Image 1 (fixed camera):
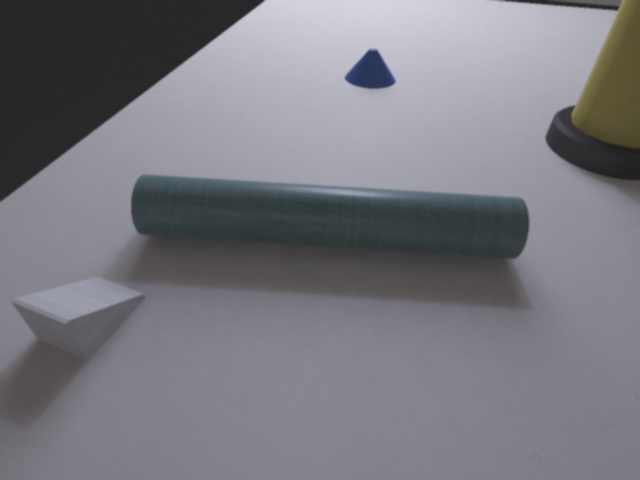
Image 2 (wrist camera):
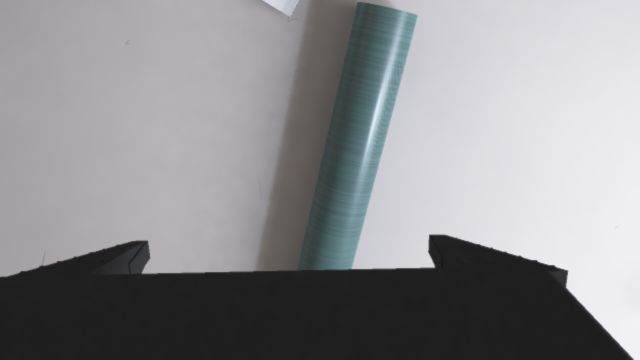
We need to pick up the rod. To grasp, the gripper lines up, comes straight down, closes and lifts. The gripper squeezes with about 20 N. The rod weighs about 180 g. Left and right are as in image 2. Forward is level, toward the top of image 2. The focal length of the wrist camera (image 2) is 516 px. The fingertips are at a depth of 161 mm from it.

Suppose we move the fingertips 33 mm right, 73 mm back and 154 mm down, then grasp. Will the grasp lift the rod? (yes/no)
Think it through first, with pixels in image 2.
Open fingertips: (286, 252) and (422, 250)
Their height above the table: 18 mm
Way in: clear.
The fingers overlap it by 17 mm from their tips.
Width at the pads: 35 mm
Once gripped, the pads press on it about 10° from head-on.
Weight: about 180 g
Center of mass: (344, 184), 46 mm horizontally from the middle of where it's gripped
The pads can hold that.
Answer: yes

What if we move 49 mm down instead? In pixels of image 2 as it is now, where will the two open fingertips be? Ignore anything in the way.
(186, 198) and (403, 194)

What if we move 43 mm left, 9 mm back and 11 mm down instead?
(35, 261) and (293, 256)

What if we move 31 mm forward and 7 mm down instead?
(146, 147) and (430, 141)

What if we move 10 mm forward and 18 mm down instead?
(162, 201) and (419, 196)

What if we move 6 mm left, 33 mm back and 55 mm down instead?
(182, 266) and (383, 262)

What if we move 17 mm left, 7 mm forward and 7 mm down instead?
(102, 220) and (372, 214)

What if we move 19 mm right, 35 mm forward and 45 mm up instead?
(159, 184) and (575, 175)
